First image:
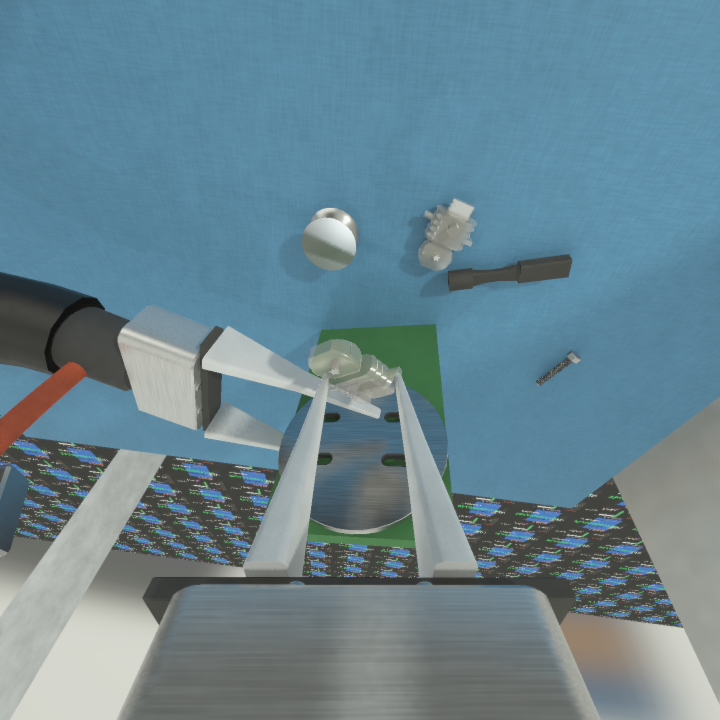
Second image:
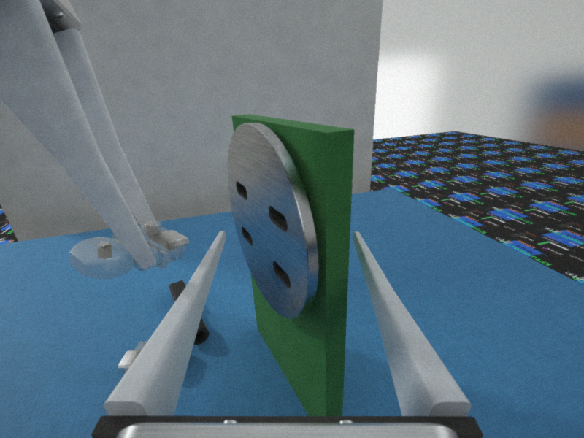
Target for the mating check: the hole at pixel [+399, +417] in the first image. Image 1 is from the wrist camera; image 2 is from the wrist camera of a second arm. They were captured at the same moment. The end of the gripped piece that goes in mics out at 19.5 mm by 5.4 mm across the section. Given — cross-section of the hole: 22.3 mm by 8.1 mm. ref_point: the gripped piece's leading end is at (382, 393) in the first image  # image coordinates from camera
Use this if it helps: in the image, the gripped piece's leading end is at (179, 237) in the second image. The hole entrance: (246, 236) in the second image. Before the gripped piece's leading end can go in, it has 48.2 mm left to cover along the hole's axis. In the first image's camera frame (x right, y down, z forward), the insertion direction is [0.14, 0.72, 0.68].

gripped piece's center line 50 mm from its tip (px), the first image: (332, 357)
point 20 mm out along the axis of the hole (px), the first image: (397, 401)
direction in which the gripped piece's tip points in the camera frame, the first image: [0.60, 0.46, 0.65]
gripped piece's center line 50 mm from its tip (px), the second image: (98, 258)
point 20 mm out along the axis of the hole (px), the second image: (221, 242)
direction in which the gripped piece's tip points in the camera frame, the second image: [0.54, -0.17, 0.82]
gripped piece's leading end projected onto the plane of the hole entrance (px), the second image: (248, 220)
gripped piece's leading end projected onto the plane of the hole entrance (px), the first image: (389, 434)
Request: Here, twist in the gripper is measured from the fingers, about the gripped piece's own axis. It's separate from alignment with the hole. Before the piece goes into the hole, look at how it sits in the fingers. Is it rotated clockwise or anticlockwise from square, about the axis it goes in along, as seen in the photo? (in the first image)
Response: It's rotated clockwise from square.
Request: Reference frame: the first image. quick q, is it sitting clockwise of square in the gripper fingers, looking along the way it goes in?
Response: yes
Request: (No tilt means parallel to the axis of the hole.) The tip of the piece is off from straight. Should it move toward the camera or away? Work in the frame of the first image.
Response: toward
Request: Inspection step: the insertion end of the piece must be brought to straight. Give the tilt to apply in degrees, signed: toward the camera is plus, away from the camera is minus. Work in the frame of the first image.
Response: 9°
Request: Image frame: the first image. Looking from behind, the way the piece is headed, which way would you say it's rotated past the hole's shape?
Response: Clockwise.
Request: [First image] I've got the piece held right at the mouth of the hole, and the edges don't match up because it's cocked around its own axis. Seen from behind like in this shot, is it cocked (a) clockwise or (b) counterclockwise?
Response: a
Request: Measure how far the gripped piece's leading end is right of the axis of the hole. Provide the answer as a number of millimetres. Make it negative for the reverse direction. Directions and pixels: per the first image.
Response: -9.4
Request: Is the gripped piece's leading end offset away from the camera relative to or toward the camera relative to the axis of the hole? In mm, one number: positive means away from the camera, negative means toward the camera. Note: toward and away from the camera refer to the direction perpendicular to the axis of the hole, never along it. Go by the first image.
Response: -14.8
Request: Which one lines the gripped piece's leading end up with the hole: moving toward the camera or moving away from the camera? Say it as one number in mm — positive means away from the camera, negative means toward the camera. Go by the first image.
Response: 14.8
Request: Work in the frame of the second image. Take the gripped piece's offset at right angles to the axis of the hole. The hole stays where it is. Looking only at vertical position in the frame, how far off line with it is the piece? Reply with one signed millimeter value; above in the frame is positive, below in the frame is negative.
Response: +11.1 mm
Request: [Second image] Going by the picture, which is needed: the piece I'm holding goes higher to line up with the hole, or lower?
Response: lower
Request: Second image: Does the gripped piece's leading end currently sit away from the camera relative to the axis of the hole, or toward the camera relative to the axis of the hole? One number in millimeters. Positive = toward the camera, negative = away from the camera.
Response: 13.6
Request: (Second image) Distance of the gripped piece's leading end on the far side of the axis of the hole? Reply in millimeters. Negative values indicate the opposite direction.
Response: -13.6
